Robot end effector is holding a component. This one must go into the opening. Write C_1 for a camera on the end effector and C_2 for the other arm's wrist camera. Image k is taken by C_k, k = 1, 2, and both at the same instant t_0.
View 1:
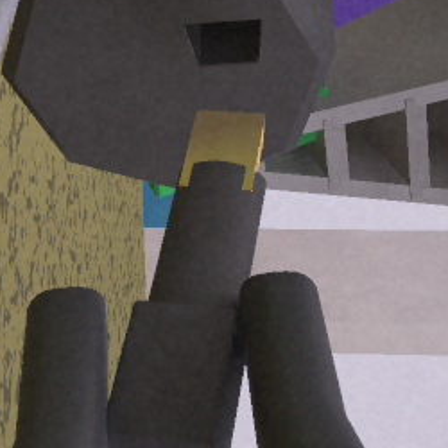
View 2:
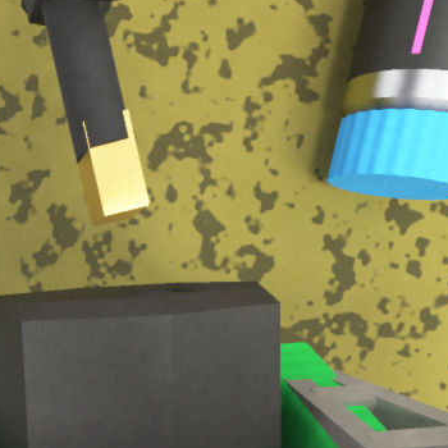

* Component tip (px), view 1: (233, 126)
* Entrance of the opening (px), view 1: (225, 43)
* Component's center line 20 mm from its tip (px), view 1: (200, 283)
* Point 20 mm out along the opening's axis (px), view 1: (218, 162)
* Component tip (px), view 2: (118, 216)
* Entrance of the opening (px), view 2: (161, 291)
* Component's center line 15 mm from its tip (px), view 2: (88, 85)
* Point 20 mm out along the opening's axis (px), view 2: (156, 109)
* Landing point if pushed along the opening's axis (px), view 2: (121, 294)
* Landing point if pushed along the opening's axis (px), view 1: (236, 77)
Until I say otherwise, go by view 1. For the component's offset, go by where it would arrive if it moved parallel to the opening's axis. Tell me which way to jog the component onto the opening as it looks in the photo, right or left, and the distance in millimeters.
Left, 1 millimeter
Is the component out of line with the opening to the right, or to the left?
right
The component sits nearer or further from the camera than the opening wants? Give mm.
Further, 5 mm.
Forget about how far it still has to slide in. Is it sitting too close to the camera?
No
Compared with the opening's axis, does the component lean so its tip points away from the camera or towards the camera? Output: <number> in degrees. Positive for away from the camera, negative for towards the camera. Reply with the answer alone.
-10
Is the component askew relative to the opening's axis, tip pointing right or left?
Right
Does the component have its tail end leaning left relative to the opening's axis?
Yes
